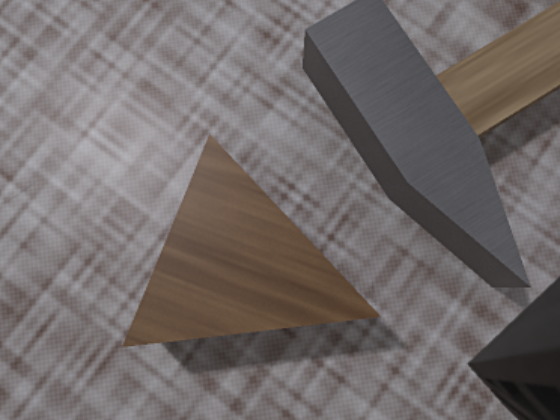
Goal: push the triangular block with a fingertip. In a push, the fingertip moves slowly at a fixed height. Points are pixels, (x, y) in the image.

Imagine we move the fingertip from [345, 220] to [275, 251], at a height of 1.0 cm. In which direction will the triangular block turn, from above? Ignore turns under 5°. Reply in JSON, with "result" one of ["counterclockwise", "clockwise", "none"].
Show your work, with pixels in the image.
In the image, it goes mostly left.
The center of mass is at [242, 265].
The push's line passes through the center of mass.
Pushing left, through the center of mass, slides it with almost no turn.
Answer: {"result": "none"}
